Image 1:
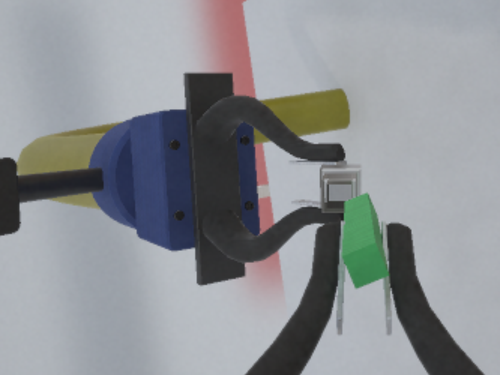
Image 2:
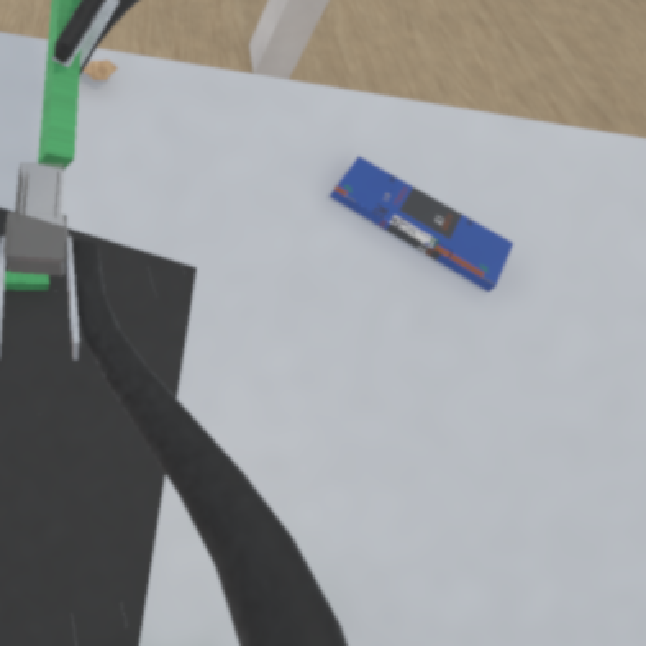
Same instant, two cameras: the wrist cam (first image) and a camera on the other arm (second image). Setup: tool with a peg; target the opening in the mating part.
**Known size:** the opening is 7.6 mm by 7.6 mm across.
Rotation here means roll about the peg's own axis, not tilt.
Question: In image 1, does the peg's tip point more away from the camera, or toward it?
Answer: away
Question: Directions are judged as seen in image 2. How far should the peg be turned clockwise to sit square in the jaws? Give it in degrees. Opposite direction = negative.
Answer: -22
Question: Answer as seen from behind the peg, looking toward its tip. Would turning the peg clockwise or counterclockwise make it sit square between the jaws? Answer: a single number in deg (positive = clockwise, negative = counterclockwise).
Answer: +22
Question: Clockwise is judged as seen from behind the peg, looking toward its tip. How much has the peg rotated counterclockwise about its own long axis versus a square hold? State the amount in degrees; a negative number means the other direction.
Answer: +22
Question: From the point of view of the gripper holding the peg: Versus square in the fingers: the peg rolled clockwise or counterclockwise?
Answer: counterclockwise
